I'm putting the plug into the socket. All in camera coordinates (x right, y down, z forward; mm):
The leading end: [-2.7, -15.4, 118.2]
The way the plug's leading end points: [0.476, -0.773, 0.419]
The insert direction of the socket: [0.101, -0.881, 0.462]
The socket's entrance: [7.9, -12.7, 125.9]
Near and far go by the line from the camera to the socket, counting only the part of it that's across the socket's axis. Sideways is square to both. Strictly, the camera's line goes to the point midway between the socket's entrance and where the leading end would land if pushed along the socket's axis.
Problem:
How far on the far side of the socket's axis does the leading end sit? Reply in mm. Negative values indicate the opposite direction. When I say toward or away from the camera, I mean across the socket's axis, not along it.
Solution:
-7.7
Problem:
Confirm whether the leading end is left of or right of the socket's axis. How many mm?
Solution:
10.8 mm left
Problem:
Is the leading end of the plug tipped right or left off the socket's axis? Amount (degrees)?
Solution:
23° right
